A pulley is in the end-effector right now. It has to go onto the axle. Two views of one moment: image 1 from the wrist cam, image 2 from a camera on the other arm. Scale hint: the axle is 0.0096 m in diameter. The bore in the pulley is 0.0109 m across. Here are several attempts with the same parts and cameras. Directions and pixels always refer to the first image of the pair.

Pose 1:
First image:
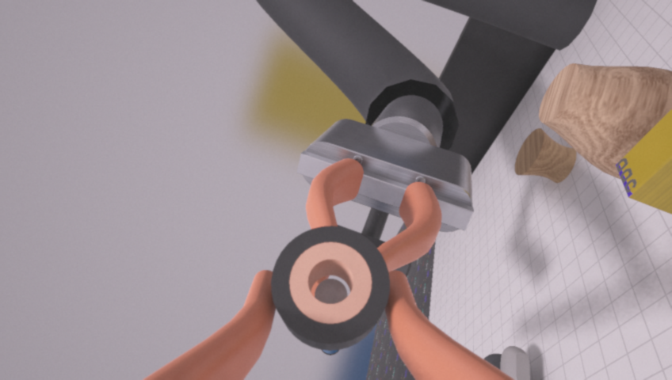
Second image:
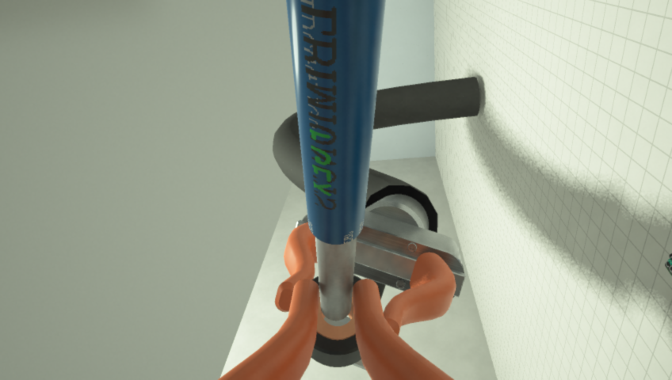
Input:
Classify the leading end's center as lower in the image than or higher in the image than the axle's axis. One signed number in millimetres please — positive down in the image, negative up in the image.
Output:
1.8
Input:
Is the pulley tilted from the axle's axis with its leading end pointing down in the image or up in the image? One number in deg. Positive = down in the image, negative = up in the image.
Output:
1
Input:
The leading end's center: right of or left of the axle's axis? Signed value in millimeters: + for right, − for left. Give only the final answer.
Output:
-0.1
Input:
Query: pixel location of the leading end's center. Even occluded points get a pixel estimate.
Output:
(330, 295)

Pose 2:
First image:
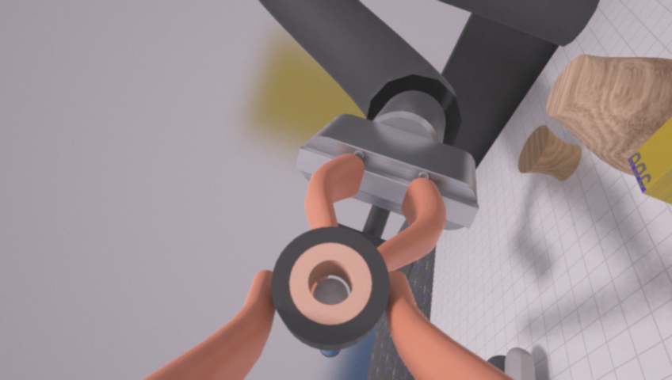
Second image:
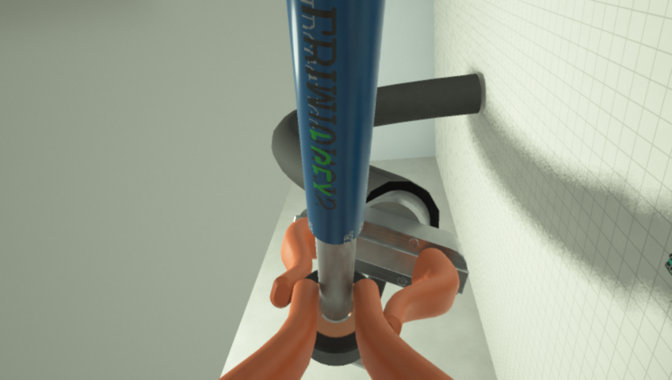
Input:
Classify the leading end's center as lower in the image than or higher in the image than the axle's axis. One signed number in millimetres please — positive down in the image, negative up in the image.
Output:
0.0
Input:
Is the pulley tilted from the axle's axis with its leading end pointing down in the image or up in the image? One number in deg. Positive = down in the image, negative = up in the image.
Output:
0
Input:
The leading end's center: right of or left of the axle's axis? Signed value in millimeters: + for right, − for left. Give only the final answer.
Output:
0.0
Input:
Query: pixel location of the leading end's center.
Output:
(330, 295)

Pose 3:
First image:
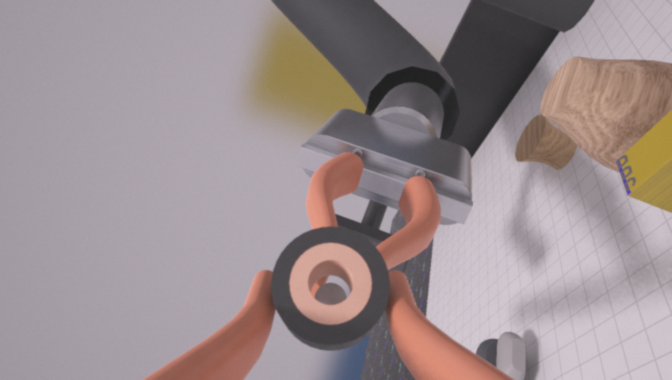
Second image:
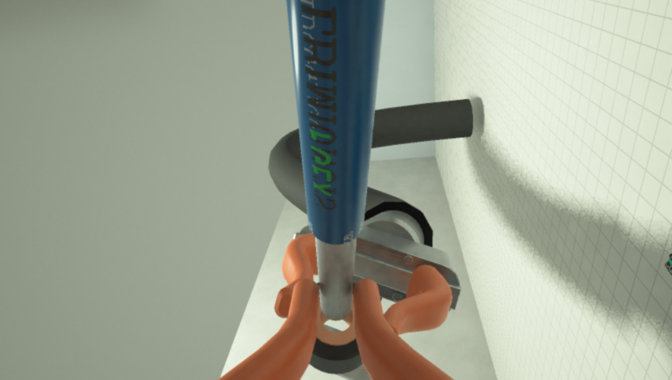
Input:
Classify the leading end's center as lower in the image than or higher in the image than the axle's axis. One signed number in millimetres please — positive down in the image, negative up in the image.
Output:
0.6
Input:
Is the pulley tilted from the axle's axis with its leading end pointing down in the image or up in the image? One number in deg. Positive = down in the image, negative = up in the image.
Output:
3
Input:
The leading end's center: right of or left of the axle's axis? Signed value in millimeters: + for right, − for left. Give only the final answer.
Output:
0.0
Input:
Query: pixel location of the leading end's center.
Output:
(330, 295)

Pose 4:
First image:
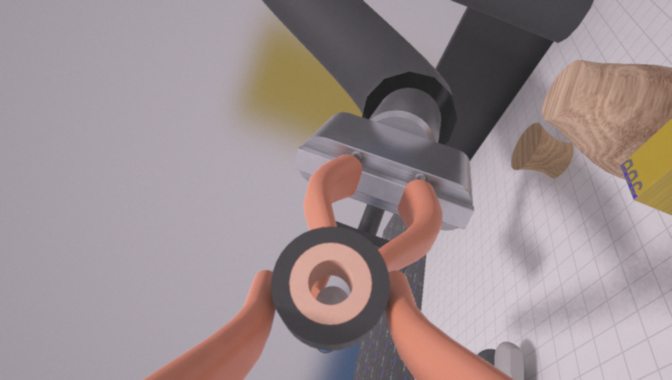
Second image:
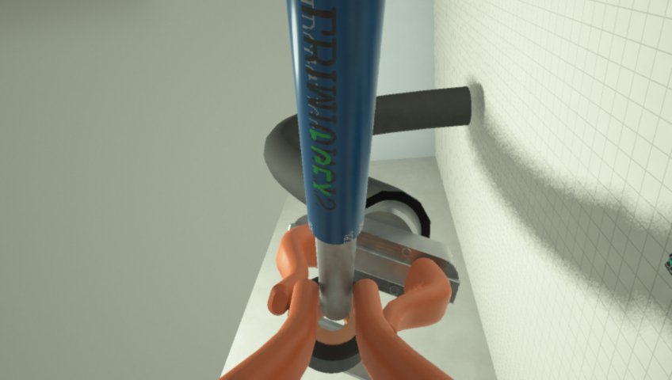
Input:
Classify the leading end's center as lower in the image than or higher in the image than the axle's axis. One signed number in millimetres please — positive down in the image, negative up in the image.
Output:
-1.5
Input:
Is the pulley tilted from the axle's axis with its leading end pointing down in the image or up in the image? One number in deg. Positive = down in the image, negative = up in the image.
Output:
2
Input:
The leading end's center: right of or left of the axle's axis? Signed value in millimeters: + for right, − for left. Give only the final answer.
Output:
-0.6
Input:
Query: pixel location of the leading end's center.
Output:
(330, 295)
